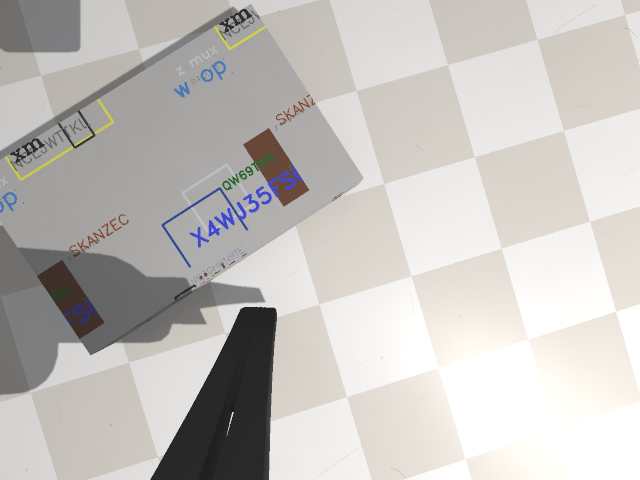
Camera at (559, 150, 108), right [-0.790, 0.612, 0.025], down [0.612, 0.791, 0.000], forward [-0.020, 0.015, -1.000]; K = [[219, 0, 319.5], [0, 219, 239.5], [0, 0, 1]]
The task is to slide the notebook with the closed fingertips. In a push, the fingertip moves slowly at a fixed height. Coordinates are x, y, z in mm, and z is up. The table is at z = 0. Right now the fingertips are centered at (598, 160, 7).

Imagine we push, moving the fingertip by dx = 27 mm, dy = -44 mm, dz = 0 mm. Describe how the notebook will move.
It slides, and turns clockwise by about 15° (seen from above).

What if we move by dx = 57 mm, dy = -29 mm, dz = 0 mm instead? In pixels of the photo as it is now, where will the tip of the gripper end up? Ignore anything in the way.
(119, 336)

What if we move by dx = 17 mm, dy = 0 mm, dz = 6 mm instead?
(224, 339)

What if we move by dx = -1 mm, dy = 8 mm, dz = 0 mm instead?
(271, 322)

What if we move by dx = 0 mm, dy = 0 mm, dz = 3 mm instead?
(258, 312)

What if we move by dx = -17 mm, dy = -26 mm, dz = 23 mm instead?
(236, 244)
